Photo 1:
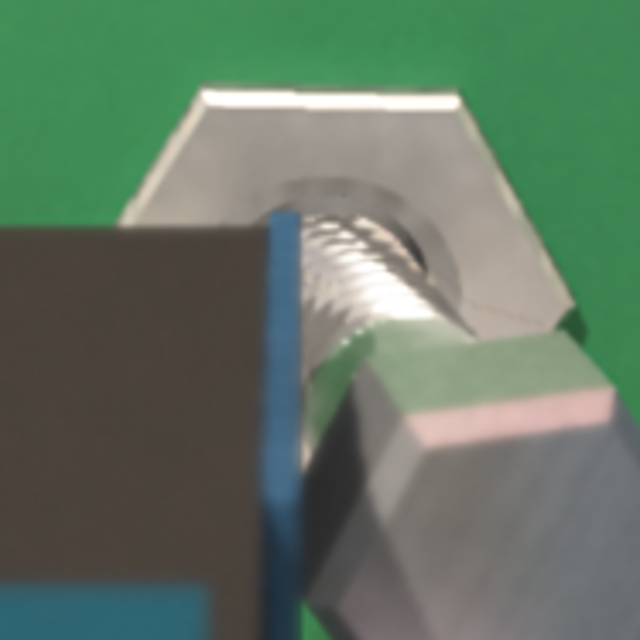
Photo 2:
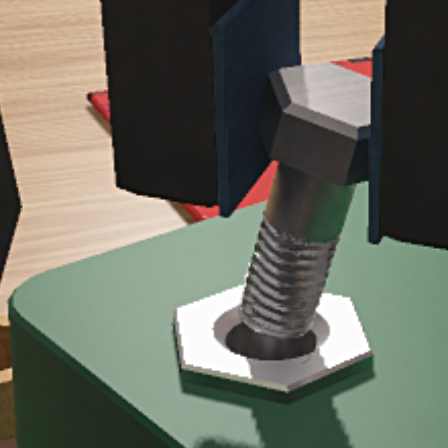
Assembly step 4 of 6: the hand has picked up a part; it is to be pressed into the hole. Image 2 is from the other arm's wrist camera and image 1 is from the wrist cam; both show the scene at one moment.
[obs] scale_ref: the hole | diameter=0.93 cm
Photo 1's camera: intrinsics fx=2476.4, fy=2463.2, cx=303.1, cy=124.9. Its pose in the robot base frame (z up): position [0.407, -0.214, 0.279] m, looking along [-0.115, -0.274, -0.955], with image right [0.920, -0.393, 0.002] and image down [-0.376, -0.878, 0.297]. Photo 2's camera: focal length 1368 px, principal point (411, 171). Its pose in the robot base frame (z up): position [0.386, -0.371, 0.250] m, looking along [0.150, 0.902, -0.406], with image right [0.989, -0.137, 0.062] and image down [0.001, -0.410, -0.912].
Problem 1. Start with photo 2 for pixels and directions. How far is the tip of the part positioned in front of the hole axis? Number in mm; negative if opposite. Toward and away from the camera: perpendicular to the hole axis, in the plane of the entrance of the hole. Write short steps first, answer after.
Photo 2: tip at (274, 316), hole at (271, 329)
Photo 1: tip at (326, 295), hole at (326, 304)
Let g be the gap along the axis, d the offset away from photo 2's camera, and s the offset to the right in photo 2
s ≈ 0.3 mm
In photo 2 it looks 1.3 mm out along the axis: 0.86 g + 0.51 d = 1.3
In photo 1 it looks -0.4 mm out along the axis: 0.37 g - 0.88 d - 0.29 s = -0.4
Solving: g = 1.0 mm, d = 0.8 mm
=> -0.8

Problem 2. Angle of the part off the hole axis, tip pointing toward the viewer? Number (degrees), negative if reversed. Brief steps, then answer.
If it were straight, the part would be seen about 60° from end-on
It's seen about 55° from end-on
Its tail end leans 60 - 55 = 5° toward the viewer, so its tip points away from the viewer
=> -5

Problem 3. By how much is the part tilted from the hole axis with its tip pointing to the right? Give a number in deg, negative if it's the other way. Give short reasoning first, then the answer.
Tip at (274, 316)
20 mm back along its center line: (325, 148)
If it were straight, that would be at (279, 134)
The difference has a component of 45.8 px to the right
At about 10.58 px/mm, that's 45.8 / 10.58 = 4.3 mm
Its tail end leans asin(4.3 / 20) = 12° that way, so its tip points to the left
=> -12

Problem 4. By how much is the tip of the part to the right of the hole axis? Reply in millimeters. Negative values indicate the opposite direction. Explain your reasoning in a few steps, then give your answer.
Tip at (274, 316), hole at (271, 329)
Gap along the axis ≈ 1.0 mm
Pushed straight in, it lands at (274, 325)
Its miss has a component of 2.9 px to the right
Scale that way ≈ 9.94 px/mm
Offset = 2.9 / 9.94 = 0.3 mm
=> 0.3
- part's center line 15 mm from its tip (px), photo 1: (425, 441)
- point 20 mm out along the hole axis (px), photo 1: (332, 509)
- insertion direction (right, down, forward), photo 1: [0.00, -0.30, 0.95]
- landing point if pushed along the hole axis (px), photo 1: (326, 286)

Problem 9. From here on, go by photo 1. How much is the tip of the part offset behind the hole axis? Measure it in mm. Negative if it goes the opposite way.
-0.8

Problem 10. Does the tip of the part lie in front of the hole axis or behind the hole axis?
in front
